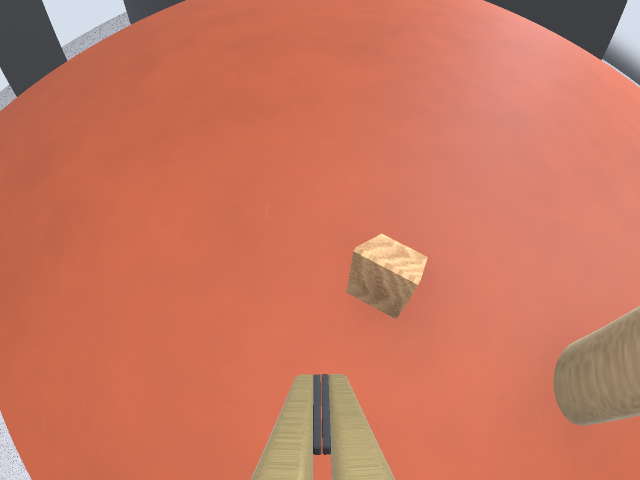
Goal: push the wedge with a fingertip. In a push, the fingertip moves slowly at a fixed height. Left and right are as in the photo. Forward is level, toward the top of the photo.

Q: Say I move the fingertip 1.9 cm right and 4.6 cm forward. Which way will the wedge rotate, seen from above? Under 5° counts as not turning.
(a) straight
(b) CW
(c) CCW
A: b
